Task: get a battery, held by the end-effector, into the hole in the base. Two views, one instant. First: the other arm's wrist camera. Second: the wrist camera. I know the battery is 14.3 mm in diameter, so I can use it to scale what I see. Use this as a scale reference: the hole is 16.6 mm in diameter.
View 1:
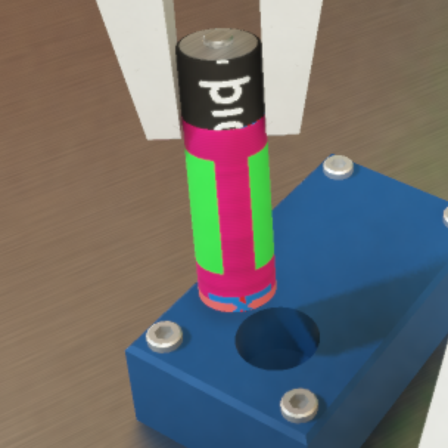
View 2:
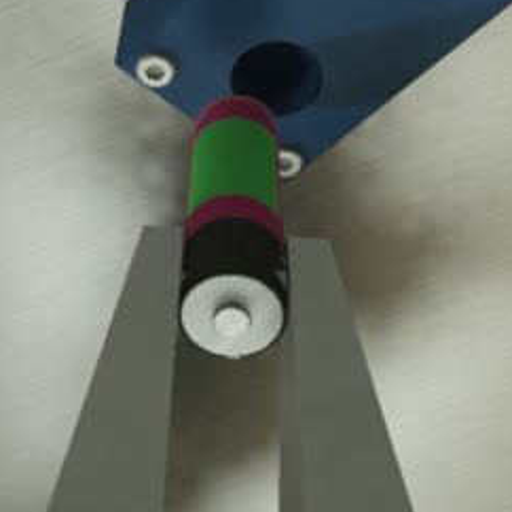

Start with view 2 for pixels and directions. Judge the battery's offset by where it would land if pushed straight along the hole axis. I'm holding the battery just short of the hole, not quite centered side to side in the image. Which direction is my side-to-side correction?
Rightward.
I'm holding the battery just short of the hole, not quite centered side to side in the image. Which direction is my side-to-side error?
Leftward.
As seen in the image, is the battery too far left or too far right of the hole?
Too far left
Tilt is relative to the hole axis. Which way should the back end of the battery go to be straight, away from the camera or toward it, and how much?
Away from the camera, 10.1 degrees.
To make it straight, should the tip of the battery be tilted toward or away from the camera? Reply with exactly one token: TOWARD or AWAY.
TOWARD
